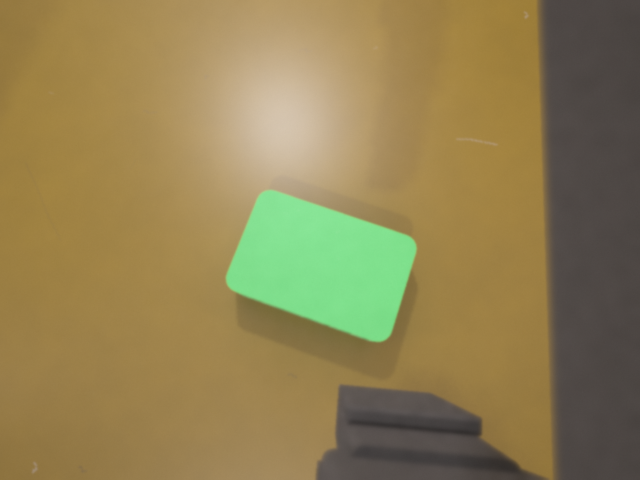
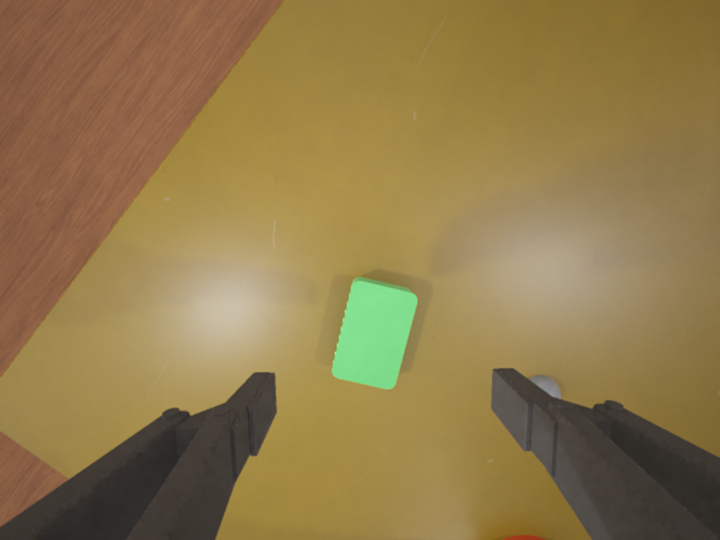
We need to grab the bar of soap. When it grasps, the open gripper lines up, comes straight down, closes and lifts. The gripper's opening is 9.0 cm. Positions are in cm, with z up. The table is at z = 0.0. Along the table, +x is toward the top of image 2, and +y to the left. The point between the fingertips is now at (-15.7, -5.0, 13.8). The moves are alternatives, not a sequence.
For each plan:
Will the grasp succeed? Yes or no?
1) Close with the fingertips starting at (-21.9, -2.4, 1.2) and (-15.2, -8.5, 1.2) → No
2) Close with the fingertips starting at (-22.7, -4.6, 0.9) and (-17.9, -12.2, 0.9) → No
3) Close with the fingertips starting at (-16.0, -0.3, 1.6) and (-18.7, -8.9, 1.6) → Yes
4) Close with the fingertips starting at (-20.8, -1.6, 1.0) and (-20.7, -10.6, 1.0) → Yes
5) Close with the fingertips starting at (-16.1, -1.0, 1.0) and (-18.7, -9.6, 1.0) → Yes
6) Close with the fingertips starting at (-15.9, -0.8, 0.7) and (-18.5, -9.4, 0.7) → Yes
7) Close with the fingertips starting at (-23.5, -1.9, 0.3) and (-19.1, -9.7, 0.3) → No
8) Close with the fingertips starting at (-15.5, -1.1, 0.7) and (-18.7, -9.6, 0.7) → Yes
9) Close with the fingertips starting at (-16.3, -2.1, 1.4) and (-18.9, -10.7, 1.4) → Yes
